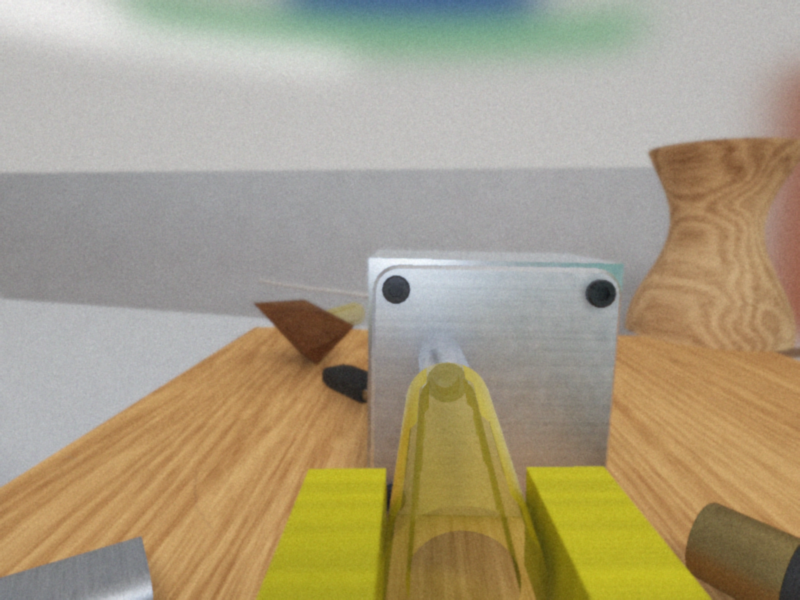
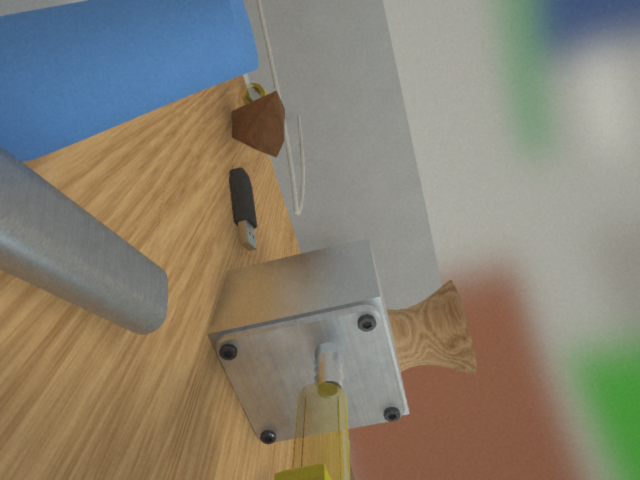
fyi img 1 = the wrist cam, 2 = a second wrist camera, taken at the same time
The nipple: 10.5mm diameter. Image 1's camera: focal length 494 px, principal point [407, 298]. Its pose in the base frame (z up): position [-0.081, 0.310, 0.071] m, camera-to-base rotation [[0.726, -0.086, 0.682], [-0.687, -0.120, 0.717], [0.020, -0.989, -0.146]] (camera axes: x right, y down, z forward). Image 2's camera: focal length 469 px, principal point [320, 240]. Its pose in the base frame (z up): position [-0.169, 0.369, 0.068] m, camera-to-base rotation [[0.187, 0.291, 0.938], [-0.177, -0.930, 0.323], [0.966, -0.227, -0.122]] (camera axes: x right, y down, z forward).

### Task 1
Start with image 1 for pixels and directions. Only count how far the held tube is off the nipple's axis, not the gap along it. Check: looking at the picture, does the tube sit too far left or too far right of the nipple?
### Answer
Too far left

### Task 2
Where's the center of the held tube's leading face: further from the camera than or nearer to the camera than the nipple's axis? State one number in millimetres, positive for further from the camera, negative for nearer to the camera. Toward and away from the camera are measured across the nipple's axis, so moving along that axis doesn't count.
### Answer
+2.5
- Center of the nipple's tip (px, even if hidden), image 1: [447, 382]
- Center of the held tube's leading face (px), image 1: [447, 402]
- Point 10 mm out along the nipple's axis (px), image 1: [451, 400]
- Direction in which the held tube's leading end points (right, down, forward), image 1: [0.05, -0.15, 0.99]
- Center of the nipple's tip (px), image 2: [329, 390]
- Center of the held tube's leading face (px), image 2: [322, 400]
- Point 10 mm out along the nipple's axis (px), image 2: [330, 414]
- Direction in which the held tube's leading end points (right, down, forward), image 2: [0.02, -0.43, 0.90]
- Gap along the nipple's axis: 3.9 mm
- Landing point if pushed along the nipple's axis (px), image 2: [322, 391]
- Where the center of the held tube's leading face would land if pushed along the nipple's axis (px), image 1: [446, 395]
